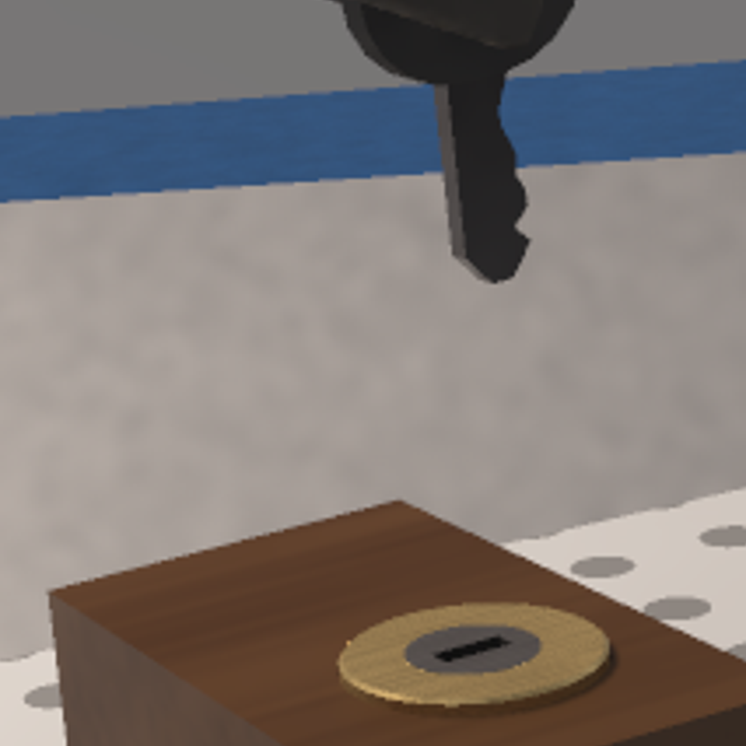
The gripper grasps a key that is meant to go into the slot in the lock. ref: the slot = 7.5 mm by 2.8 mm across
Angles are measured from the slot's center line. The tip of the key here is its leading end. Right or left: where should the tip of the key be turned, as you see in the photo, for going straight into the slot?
left
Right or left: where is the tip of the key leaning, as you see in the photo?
right
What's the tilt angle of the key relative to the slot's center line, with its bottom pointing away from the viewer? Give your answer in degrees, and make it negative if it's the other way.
2
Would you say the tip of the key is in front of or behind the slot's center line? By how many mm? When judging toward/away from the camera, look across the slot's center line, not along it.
1 mm in front
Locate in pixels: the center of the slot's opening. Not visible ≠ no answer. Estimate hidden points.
(472, 649)
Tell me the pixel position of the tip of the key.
(496, 279)
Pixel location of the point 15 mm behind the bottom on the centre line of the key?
(478, 118)
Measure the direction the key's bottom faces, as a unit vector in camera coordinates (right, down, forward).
[0.17, 0.91, 0.38]
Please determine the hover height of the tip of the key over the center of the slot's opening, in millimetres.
37
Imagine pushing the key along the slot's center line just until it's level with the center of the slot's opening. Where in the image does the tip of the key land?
(519, 648)
